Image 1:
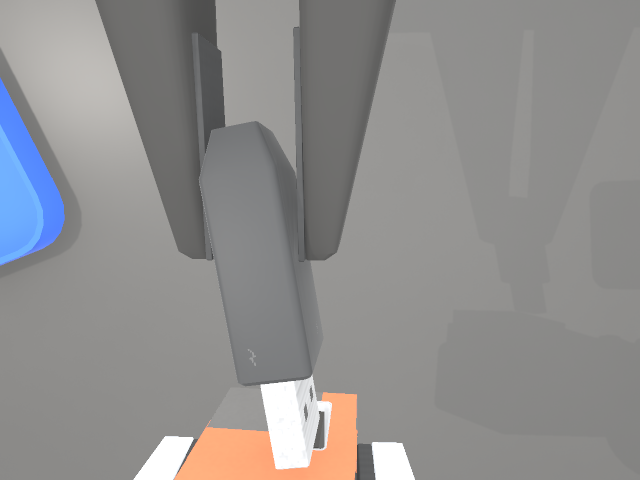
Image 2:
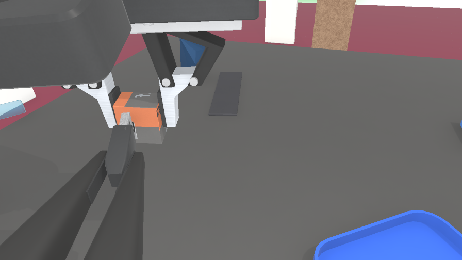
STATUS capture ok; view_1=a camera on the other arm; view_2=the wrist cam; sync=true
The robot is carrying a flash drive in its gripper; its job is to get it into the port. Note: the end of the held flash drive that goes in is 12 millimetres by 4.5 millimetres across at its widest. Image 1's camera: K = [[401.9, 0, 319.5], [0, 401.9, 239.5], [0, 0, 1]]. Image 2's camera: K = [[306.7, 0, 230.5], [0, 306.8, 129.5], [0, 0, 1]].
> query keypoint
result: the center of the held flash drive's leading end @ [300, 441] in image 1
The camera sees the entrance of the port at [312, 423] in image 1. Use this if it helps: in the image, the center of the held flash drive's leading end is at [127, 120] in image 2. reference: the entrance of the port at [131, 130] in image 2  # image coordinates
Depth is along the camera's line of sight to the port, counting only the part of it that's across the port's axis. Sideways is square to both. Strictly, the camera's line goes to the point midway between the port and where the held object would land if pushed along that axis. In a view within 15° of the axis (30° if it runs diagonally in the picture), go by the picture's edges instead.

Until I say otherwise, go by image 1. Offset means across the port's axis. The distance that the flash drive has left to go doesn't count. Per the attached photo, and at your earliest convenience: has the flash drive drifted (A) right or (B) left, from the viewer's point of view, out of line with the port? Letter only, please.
B

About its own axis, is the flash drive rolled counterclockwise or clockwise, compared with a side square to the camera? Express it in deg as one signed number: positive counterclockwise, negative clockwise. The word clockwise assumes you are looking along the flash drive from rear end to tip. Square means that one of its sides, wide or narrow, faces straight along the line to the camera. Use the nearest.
-15

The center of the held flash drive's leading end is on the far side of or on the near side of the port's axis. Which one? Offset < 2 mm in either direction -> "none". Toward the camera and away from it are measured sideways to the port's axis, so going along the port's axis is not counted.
near side

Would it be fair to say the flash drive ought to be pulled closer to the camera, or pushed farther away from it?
pushed

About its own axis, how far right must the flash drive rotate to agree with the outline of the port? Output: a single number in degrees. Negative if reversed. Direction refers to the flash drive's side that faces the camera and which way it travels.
0

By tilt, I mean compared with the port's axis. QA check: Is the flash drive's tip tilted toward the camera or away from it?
The tip is tilted 5° toward the camera.

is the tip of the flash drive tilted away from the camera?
no

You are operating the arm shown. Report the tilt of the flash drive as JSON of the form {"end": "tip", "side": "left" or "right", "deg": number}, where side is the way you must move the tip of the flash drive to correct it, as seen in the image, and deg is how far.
{"end": "tip", "side": "left", "deg": 10}

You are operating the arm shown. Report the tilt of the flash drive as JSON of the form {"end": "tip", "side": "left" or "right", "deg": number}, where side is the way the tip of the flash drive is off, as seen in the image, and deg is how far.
{"end": "tip", "side": "right", "deg": 10}

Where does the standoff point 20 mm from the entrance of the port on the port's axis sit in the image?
[312, 307]

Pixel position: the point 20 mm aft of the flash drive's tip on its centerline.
[275, 306]

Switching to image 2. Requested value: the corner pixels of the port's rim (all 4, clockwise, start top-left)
[124, 121], [133, 121], [137, 138], [128, 138]

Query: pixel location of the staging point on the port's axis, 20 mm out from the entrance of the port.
[120, 152]

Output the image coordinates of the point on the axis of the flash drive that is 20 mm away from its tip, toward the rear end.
[123, 144]

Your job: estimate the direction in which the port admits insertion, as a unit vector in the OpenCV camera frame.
[0.04, -0.60, 0.80]

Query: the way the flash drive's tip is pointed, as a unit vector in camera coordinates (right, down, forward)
[-0.14, -0.64, 0.75]

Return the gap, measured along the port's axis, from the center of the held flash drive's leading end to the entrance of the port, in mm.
3

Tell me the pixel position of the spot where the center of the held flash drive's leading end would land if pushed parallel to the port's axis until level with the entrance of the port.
[129, 117]

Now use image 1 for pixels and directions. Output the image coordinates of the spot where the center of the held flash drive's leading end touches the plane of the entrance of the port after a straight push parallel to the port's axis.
[300, 461]

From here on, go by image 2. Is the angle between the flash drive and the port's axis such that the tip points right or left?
left

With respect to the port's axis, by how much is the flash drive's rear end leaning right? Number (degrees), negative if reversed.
10
